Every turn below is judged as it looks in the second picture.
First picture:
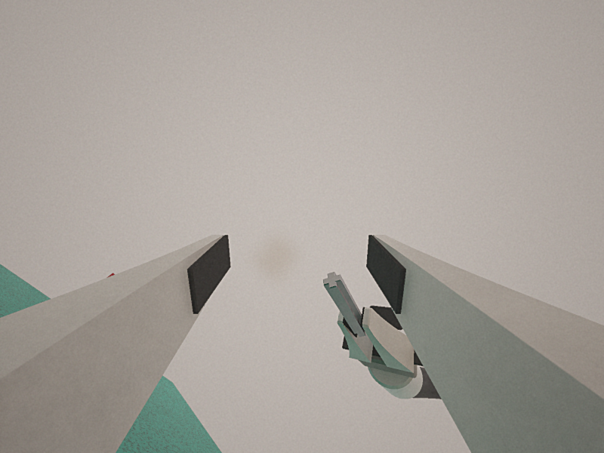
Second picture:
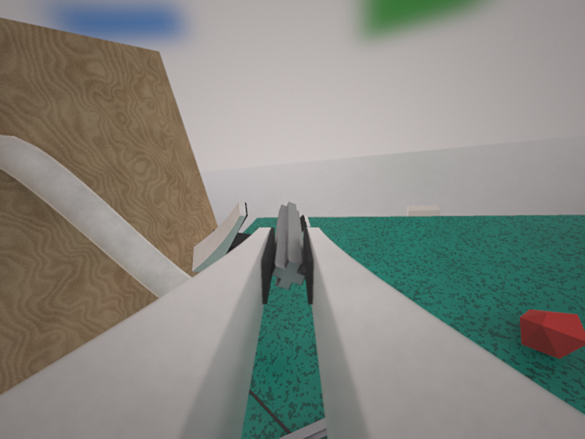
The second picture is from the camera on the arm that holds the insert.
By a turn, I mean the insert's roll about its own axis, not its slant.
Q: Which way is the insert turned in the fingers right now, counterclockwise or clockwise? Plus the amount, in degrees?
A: clockwise, 22°
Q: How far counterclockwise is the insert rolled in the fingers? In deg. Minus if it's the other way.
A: -22
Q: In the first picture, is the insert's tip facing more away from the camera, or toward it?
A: toward
